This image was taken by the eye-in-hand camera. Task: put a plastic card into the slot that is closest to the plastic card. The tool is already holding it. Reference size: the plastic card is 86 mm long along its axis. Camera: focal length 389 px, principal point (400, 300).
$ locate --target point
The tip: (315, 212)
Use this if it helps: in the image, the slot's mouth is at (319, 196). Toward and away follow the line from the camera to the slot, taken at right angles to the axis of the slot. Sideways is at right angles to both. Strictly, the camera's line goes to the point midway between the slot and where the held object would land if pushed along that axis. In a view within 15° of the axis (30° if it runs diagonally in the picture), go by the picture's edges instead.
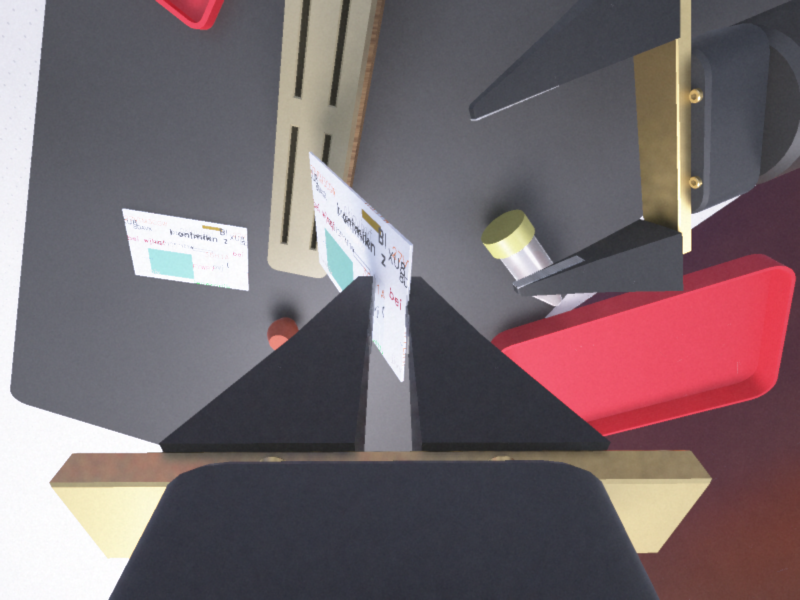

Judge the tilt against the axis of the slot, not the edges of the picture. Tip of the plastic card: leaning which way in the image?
Left
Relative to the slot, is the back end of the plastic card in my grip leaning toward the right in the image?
Yes
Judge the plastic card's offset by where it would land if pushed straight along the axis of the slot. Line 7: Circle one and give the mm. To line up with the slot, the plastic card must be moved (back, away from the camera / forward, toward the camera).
Forward, toward the camera, 4.1 mm
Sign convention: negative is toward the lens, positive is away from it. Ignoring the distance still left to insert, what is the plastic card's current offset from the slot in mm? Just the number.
4.1
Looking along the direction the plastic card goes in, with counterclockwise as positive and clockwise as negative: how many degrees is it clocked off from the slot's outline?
12°
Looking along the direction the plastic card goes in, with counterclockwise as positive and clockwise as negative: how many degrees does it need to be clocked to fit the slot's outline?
-12°
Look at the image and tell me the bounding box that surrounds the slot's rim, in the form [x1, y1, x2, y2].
[310, 134, 331, 249]
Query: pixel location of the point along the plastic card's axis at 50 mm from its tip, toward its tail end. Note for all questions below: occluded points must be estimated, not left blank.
(359, 265)
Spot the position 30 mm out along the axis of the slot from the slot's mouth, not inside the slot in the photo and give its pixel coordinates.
(308, 219)
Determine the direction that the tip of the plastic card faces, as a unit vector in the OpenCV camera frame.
[-0.47, -0.55, 0.69]
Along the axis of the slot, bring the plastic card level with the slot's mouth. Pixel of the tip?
(318, 205)
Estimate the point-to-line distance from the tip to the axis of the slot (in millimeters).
4.4 mm
